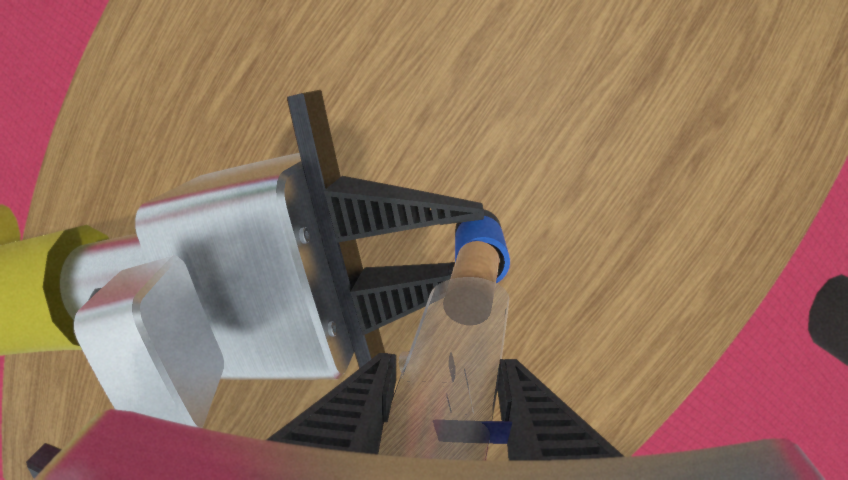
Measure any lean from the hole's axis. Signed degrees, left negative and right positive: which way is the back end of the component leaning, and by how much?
-11°
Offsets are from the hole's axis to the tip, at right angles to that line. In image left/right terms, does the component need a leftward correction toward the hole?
No
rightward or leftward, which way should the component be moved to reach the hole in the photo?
rightward
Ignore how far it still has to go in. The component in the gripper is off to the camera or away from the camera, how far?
To the camera, 3 mm.
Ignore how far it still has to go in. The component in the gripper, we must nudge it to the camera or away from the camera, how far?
Away from the camera, 3 mm.
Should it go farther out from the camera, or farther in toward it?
Farther out from the camera, 3 mm.
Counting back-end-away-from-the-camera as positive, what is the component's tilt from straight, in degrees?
8 degrees
